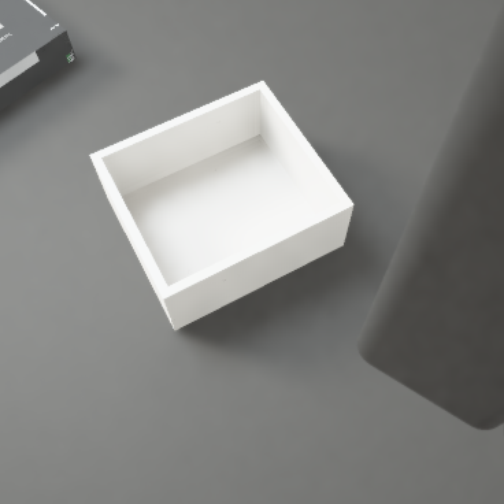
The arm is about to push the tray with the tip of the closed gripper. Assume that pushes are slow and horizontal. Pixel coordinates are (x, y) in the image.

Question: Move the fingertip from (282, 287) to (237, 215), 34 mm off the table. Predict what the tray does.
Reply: It slides along with almost no turn.

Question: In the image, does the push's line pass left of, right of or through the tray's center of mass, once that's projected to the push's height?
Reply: Through it

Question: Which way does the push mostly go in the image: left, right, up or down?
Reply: up
